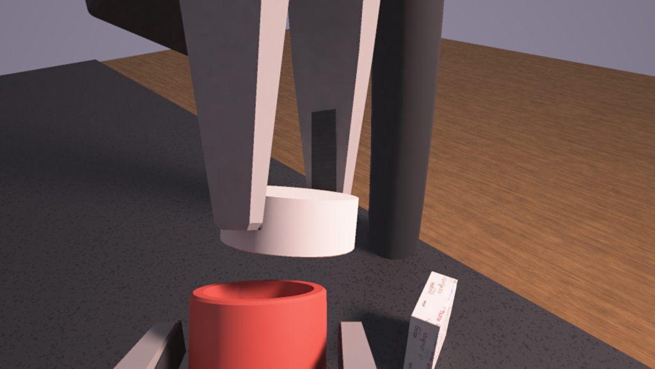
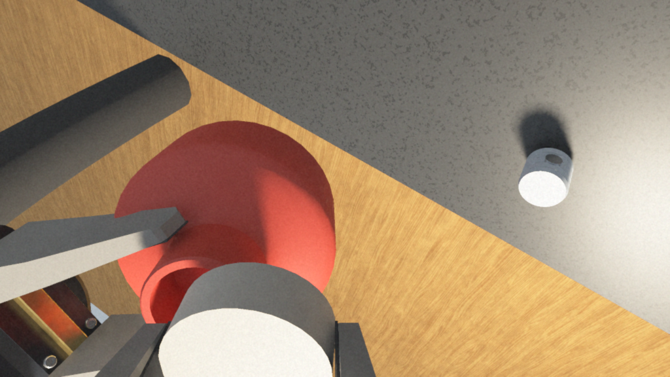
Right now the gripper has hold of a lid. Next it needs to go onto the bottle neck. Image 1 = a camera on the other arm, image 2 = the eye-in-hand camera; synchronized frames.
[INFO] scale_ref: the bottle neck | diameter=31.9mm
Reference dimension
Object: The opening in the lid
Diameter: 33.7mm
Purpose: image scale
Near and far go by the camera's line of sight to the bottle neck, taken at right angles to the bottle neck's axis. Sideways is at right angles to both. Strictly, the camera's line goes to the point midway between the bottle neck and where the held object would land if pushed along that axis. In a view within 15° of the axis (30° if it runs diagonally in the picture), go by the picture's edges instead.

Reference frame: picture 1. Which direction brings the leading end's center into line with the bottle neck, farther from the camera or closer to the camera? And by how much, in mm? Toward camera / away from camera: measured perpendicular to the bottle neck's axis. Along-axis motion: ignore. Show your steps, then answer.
Picture 1: leading end at [288, 241], bottle neck at [259, 288]
Picture 2: leading end at [259, 321], bottle neck at [199, 309]
Let g be the gap along the axis, d the offset away from picture 1's camera, and s the offset to the right in picture 1
s ≈ 7.2 mm
In picture 1 it looks 12.7 mm out along the axis: 0.99 g + 0.16 d - 0.01 s = 12.7
In picture 2 it looks -2.1 mm out along the axis: 0.64 g - 0.67 d + 0.37 s = -2.1
Solving: g = 10.2 mm, d = 16.8 mm
Final answer: 16.8 mm closer
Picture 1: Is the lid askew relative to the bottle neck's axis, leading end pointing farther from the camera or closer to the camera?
Farther
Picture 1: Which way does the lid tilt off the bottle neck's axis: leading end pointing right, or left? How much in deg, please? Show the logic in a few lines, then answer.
Leading end at [288, 241]
10 mm back along its center line: [291, 206]
If it were straight, that would be at [288, 206]
The difference has a component of 2.6 px right
At about 3.53 px/mm, that's 2.6 / 3.53 = 0.7 mm
Its rear end leans asin(0.7 / 10) = 4° that way, so its leading end points left
Final answer: 4° left
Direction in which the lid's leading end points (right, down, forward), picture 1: [-0.09, 0.99, 0.06]
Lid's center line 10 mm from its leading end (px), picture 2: [250, 355]
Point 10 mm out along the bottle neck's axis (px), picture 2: [187, 334]
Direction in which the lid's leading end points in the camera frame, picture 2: [0.06, -0.50, 0.87]
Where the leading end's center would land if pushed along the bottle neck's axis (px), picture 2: [265, 296]
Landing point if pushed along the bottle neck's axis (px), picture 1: [288, 278]
